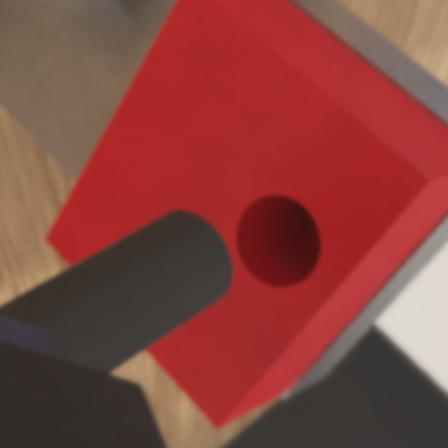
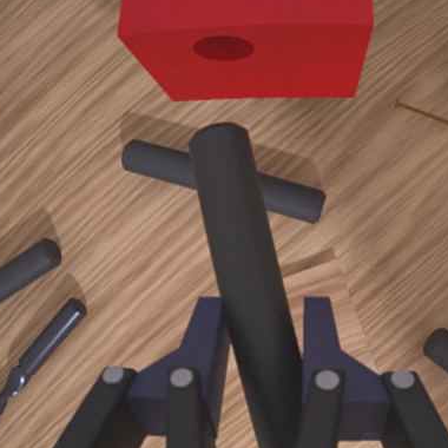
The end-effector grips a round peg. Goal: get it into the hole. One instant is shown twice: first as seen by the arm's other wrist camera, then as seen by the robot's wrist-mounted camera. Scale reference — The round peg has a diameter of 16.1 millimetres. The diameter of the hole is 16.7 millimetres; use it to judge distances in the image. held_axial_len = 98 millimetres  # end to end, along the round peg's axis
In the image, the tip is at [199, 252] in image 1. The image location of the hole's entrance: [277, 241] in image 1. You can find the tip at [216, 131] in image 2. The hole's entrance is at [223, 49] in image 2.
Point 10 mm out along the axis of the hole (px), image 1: [246, 251]
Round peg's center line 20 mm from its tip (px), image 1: [114, 304]
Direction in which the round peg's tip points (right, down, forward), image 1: [0.73, -0.41, 0.55]
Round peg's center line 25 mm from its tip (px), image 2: [236, 223]
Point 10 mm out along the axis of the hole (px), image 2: [221, 83]
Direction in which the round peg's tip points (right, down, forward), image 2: [-0.24, -0.97, 0.05]
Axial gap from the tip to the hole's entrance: 23 mm
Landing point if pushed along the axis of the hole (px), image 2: [220, 51]
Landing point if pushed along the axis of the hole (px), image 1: [273, 229]

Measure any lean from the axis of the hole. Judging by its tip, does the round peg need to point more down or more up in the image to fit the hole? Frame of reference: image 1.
down

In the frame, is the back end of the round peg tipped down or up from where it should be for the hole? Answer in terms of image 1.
down

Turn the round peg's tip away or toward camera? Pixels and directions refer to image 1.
away

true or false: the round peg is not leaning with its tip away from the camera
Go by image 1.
true

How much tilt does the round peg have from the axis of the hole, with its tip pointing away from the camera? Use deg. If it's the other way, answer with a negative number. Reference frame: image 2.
+6.4
